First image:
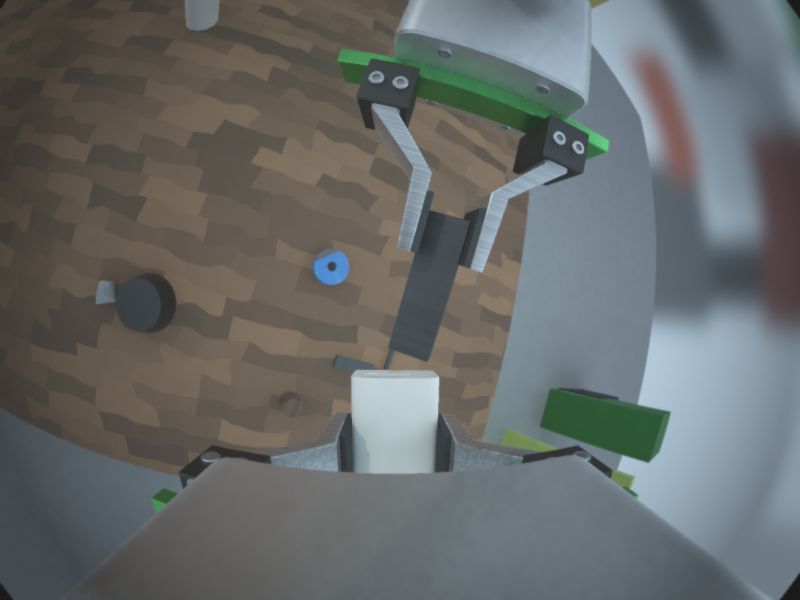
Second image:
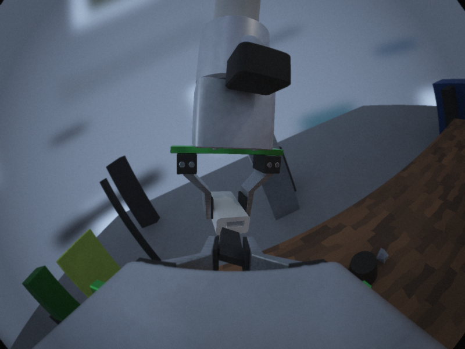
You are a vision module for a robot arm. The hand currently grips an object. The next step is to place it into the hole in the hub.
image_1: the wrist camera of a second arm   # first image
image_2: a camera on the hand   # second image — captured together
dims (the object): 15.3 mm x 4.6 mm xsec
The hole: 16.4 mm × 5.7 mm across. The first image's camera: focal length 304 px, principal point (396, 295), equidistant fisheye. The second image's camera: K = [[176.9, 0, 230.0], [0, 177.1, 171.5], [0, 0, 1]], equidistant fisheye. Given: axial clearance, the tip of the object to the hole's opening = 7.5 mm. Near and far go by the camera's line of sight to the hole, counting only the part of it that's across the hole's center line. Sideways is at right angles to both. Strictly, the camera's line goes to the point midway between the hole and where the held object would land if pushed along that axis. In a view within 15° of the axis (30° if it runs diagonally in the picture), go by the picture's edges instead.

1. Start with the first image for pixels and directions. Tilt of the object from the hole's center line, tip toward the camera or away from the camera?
away
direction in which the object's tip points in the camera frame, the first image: [-0.27, 0.95, 0.17]

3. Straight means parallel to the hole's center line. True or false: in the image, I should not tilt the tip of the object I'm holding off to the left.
True

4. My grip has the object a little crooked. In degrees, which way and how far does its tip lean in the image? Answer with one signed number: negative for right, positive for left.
15°

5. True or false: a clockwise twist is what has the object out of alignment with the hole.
True

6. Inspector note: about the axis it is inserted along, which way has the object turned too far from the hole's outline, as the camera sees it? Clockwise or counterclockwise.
clockwise

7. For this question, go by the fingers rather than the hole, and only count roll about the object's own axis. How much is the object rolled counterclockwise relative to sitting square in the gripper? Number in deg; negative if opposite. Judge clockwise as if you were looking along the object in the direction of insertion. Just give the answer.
-18
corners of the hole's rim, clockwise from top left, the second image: (227, 222), (244, 220), (244, 226), (226, 227)
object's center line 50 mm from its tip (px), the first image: (448, 220)
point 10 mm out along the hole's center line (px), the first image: (389, 347)
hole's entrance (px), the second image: (235, 224)

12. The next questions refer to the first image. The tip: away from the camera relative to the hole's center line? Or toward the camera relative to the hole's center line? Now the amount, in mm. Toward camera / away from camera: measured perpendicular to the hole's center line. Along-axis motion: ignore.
away, 2.7 mm

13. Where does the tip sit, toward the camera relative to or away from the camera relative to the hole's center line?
away
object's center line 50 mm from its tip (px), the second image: (230, 259)
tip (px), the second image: (229, 232)
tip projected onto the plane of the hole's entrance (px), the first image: (408, 373)
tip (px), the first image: (408, 353)
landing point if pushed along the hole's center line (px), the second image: (227, 227)
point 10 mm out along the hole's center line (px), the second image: (239, 230)
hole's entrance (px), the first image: (388, 374)

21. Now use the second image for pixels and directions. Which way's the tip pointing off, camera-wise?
Away from the camera.

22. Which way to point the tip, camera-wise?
Toward the camera.
